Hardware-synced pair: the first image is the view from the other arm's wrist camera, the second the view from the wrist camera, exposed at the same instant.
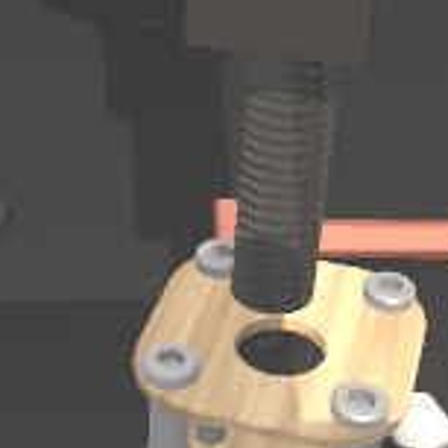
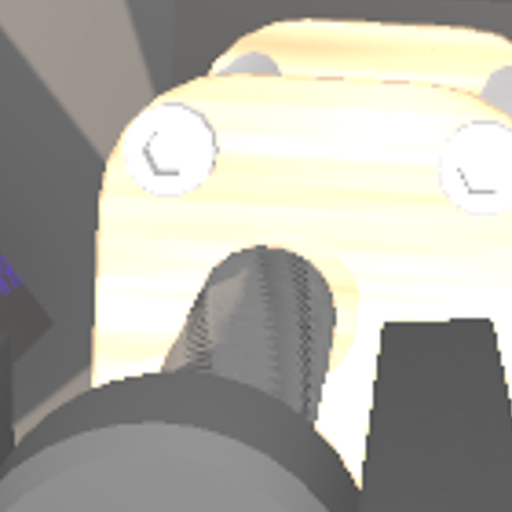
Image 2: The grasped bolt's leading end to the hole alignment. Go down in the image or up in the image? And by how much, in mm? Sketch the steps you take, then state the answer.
Tip at (266, 314), hole at (284, 308)
Gap along the axis ≈ 7.5 mm
Pushed straight in, it lands at (285, 285)
Its miss has a component of 23.4 px up in the image
Scale that way ≈ 13.66 px/mm
Offset = 23.4 / 13.66 = 1.7 mm
So: Down, 1.7 mm
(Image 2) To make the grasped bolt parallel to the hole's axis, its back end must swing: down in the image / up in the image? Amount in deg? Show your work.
Tip at (266, 314)
30 mm back along its center line: (211, 468)
If it were straight, that would be at (162, 472)
The difference has a component of 4.2 px up in the image
At about 18.53 px/mm, that's 4.2 / 18.53 = 0.2 mm
Its back end leans asin(0.2 / 30) = 0° that way
So: 0°
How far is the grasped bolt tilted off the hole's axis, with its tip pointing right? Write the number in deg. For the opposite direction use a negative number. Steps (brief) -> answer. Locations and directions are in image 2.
Tip at (266, 314)
30 mm back along its center line: (211, 468)
If it were straight, that would be at (162, 472)
The difference has a component of 48.9 px right
At about 18.38 px/mm, that's 48.9 / 18.38 = 2.7 mm
Its back end leans asin(2.7 / 30) = 5° that way, so its tip points left
So: -5
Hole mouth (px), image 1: (280, 346)
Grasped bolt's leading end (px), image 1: (271, 293)
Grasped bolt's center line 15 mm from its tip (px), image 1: (283, 178)
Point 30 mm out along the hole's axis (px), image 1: (303, 127)
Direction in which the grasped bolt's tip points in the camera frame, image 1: [-0.07, 0.80, 0.59]
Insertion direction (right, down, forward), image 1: [-0.06, 0.75, 0.66]
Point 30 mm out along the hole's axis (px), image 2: (192, 454)
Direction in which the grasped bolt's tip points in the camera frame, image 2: [-0.01, -0.01, 1.00]
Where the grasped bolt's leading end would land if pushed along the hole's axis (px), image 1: (267, 343)
